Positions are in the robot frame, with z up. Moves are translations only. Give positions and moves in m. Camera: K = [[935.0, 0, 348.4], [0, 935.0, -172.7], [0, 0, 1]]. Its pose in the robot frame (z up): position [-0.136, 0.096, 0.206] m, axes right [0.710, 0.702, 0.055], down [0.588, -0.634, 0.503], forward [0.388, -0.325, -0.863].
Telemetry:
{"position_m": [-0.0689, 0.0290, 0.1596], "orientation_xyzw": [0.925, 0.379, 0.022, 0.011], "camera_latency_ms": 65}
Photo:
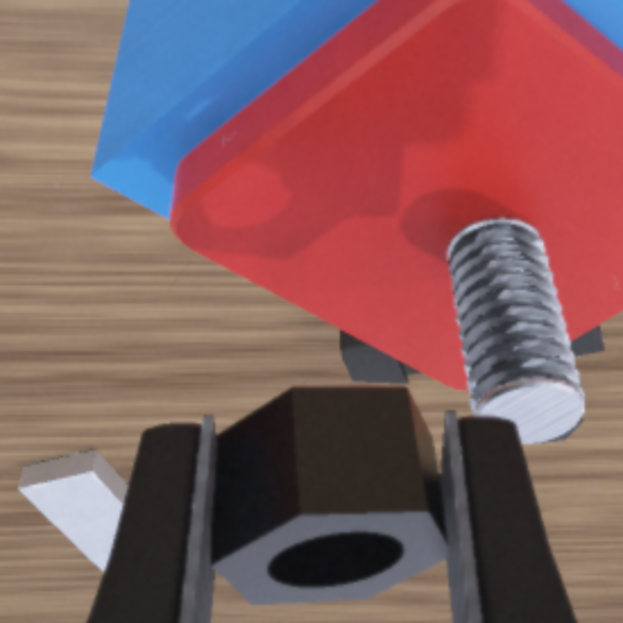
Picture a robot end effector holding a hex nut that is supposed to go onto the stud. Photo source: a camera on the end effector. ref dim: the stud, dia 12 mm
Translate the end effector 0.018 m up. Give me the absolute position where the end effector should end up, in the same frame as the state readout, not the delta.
[-0.0689, 0.0290, 0.1776]
